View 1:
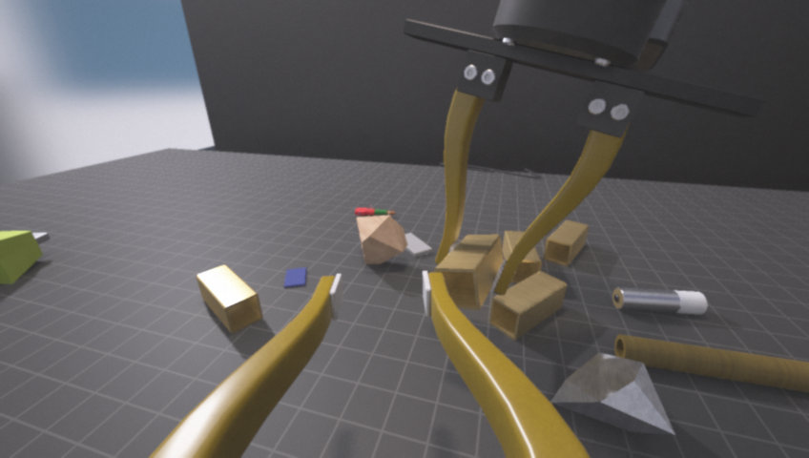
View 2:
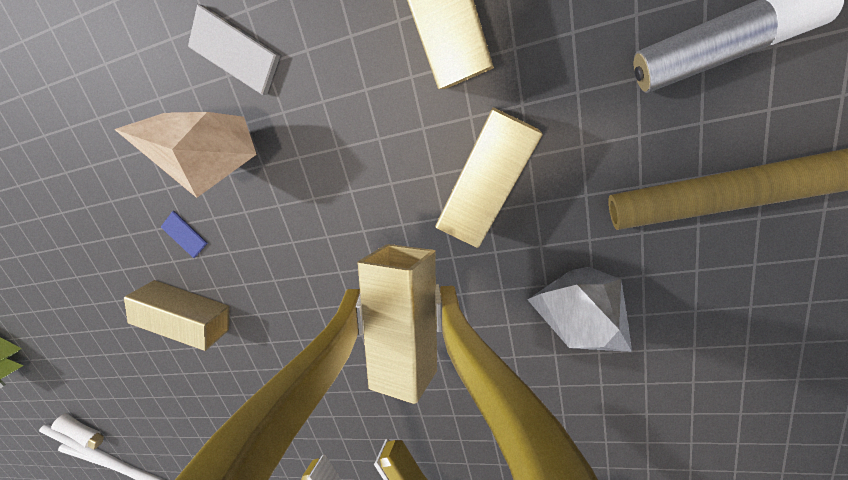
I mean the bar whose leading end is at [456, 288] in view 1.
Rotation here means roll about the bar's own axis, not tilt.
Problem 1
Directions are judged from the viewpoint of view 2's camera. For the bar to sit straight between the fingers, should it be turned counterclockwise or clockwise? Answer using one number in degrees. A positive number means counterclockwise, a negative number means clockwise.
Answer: 26
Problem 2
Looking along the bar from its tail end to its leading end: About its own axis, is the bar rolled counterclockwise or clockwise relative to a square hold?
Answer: Clockwise
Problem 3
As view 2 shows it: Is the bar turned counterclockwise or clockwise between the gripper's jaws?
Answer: Clockwise
